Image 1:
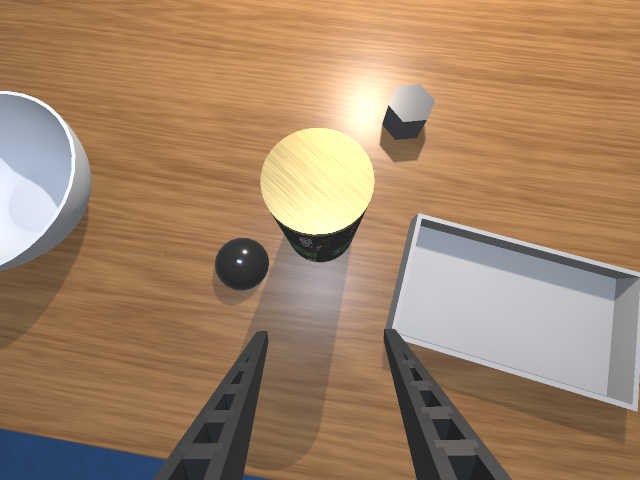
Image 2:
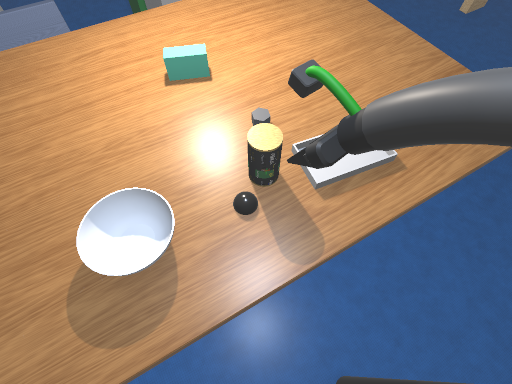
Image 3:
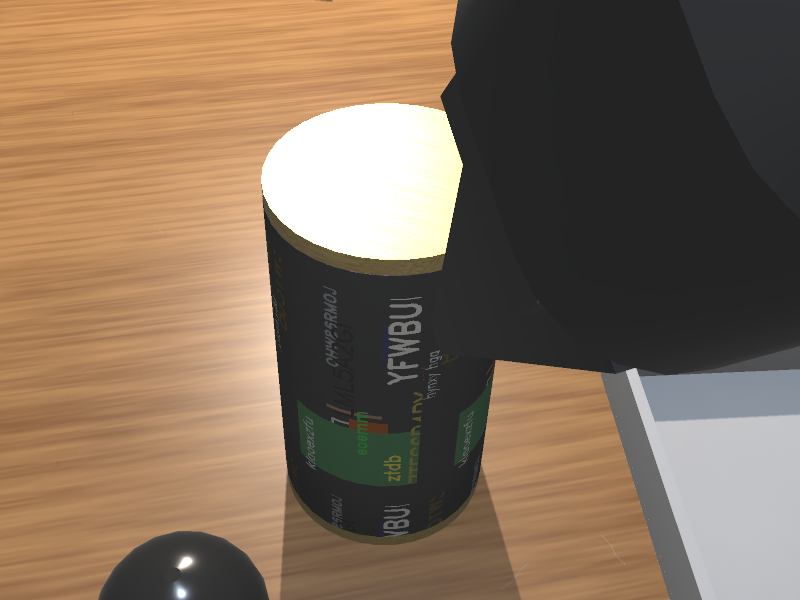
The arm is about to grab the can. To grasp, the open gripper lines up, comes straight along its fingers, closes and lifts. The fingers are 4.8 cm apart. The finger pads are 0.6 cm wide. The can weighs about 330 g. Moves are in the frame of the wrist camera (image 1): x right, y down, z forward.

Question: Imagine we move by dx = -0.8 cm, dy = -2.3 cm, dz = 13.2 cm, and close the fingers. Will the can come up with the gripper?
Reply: No
